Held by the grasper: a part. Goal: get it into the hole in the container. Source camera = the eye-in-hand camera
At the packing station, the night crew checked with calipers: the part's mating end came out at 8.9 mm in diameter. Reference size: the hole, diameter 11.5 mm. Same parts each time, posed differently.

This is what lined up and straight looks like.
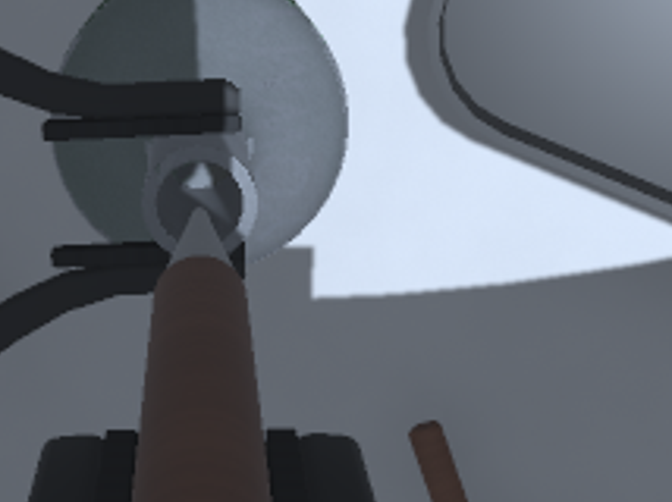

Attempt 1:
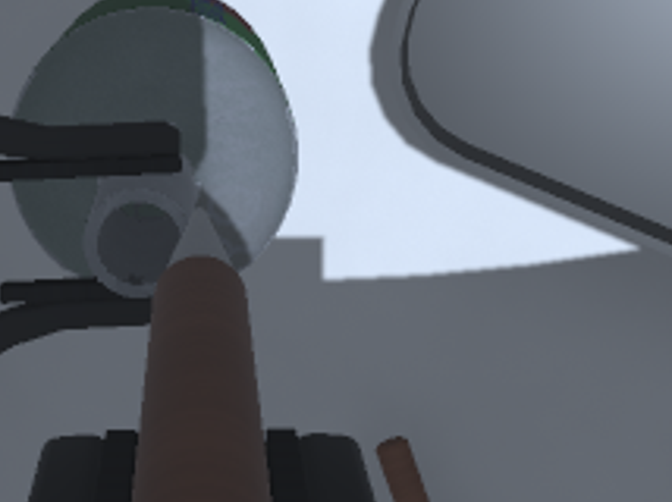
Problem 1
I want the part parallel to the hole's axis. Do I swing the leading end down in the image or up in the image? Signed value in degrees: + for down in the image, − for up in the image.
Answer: 0
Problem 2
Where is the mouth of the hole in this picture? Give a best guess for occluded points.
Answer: (139, 244)
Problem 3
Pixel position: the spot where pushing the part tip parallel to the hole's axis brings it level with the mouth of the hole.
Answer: (199, 197)

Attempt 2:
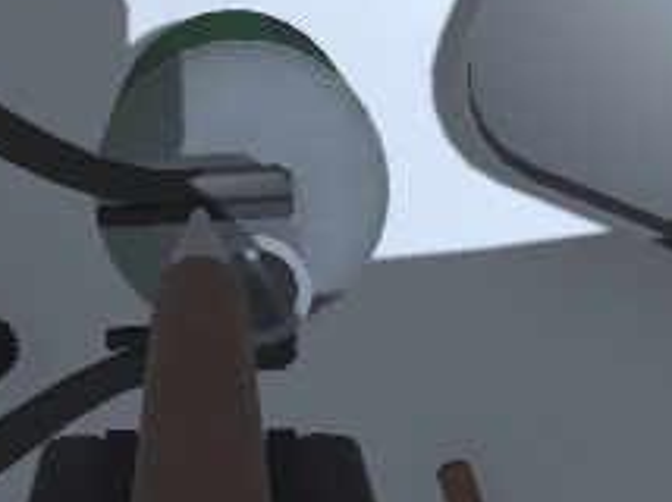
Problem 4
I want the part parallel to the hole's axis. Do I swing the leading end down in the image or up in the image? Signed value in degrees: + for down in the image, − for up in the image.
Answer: 0
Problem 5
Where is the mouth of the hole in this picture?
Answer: (255, 291)
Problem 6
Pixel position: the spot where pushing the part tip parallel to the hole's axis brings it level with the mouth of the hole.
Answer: (199, 206)

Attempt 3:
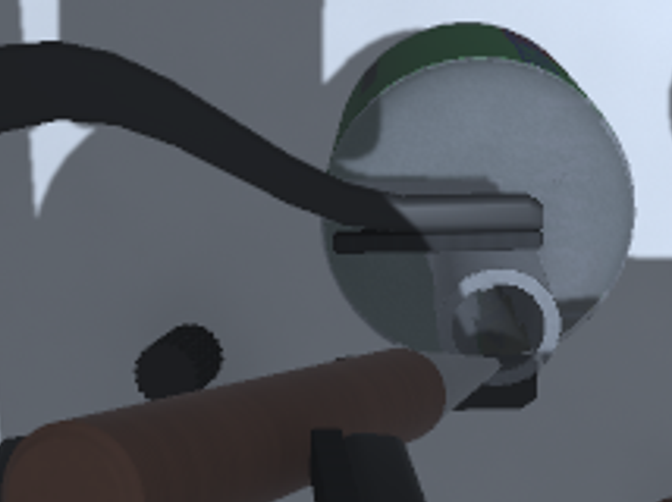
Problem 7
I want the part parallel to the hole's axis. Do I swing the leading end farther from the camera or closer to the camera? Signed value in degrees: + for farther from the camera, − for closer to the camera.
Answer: -16
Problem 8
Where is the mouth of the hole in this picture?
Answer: (498, 328)
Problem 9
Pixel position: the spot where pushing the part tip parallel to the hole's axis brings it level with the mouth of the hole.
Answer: (492, 362)

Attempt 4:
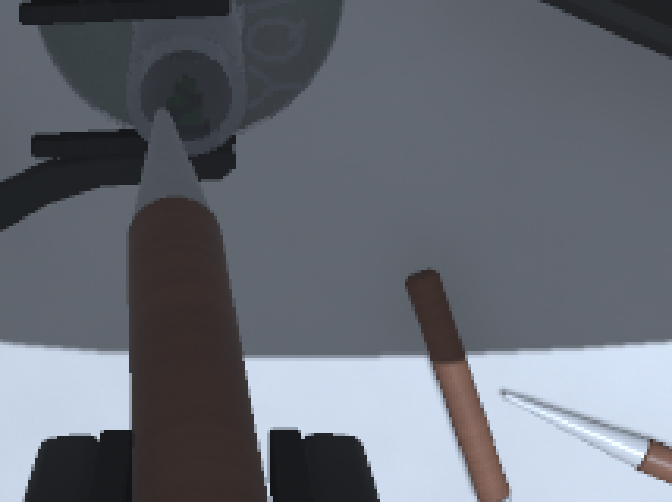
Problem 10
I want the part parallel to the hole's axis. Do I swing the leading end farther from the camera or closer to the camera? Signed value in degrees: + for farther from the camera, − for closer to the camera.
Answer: 1
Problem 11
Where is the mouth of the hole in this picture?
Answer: (186, 96)
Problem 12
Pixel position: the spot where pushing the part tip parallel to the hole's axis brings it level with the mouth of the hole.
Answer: (162, 109)
